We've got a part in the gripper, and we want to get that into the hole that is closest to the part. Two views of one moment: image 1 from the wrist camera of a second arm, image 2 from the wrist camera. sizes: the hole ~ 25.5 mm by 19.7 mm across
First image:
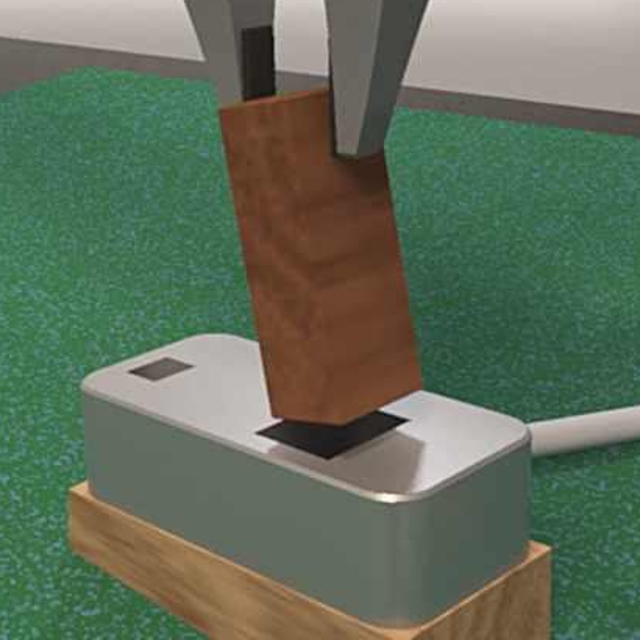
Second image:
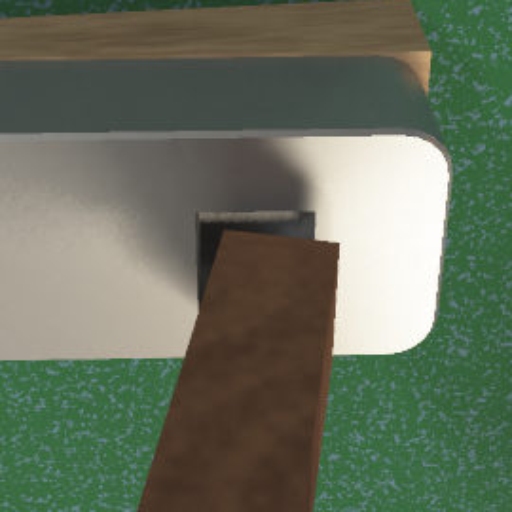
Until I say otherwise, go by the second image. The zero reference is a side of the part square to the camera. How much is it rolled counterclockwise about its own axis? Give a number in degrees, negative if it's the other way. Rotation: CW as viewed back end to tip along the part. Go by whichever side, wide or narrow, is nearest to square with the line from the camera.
8
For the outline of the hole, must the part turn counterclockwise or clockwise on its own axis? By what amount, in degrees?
Counterclockwise, 1°
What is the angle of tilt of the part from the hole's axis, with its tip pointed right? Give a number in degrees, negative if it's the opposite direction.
11
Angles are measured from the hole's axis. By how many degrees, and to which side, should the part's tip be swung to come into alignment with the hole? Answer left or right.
11 degrees, left
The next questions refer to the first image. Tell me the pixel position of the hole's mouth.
(332, 426)
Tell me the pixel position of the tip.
(347, 404)
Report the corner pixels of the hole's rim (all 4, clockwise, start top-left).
(252, 433), (336, 396), (411, 420), (328, 460)
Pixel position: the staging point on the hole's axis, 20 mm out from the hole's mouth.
(330, 331)
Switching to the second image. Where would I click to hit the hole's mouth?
(255, 274)
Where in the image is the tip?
(279, 294)
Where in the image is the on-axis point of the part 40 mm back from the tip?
(238, 493)
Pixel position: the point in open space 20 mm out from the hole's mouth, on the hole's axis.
(260, 358)
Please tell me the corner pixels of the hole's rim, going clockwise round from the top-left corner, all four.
(195, 212), (315, 211), (311, 331), (198, 333)
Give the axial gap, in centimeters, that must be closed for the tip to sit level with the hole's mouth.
0.6 cm
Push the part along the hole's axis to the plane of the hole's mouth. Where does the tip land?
(277, 272)
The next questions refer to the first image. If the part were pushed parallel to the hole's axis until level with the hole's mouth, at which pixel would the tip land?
(348, 431)
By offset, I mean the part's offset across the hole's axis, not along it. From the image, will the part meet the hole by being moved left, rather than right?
Yes
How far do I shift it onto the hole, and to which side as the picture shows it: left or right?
3 mm to the left
